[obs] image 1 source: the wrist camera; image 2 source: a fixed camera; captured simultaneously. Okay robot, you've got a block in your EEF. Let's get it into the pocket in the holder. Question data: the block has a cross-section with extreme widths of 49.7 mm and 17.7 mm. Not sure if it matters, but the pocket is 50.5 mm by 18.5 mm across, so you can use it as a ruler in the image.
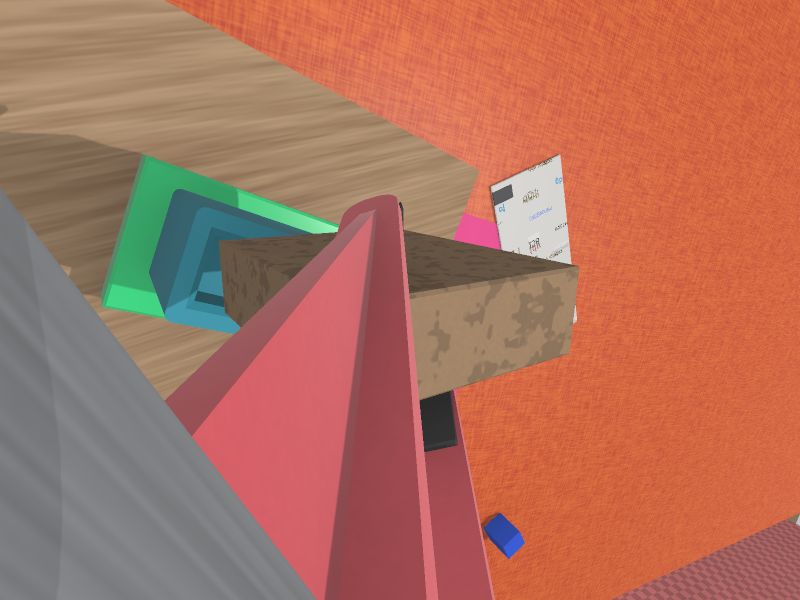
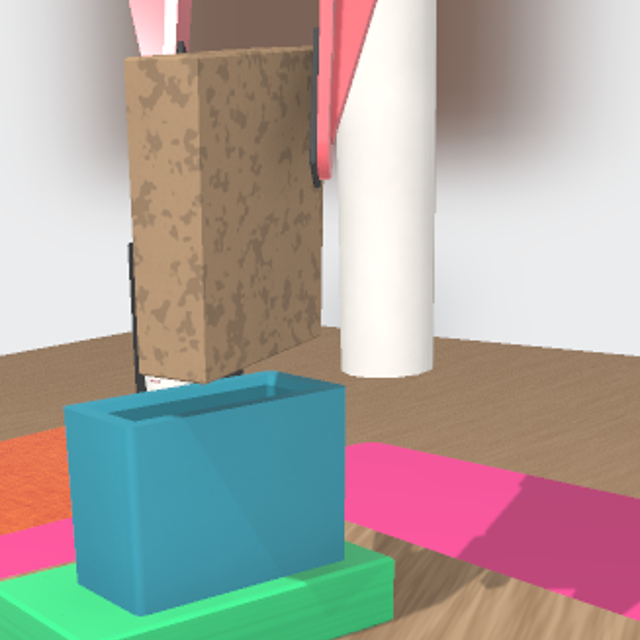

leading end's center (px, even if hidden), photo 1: [315, 266]
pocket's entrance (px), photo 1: [294, 292]
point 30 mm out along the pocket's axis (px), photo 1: [335, 326]
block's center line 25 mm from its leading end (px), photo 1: [361, 285]
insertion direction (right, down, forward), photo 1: [-0.51, -0.29, 0.81]
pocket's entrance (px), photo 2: [206, 396]
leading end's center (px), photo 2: [234, 355]
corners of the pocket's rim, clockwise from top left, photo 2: [96, 406], [266, 376], [312, 386], [137, 418]
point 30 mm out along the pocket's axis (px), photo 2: [201, 268]
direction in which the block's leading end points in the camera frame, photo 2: [0.04, 0.90, 0.43]
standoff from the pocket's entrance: 10.9 mm
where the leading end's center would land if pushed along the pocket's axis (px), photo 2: [235, 401]
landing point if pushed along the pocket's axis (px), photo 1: [301, 257]
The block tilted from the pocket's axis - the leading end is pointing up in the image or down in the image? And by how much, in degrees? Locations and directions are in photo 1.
3° down
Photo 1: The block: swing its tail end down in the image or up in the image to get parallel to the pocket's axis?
down
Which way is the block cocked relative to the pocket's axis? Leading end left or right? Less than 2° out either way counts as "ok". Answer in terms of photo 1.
left
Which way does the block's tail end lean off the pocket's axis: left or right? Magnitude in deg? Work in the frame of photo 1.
3° right
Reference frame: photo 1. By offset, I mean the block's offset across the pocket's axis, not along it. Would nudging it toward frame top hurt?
Yes
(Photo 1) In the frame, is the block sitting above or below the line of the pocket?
Above
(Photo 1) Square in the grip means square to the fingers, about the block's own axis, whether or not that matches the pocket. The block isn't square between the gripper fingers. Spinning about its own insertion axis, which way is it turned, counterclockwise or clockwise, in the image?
clockwise
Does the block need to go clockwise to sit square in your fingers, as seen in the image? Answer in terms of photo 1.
No
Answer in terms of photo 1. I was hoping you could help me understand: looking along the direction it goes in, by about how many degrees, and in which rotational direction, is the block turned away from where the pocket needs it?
21° counterclockwise
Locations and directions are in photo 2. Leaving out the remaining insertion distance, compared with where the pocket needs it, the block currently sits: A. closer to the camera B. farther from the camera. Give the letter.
A
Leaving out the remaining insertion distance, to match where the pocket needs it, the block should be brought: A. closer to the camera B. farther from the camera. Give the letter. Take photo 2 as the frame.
B
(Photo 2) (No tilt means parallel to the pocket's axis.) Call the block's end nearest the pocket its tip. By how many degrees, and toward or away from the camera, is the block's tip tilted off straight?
4 degrees, away from the camera.
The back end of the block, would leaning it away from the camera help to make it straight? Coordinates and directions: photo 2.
Yes
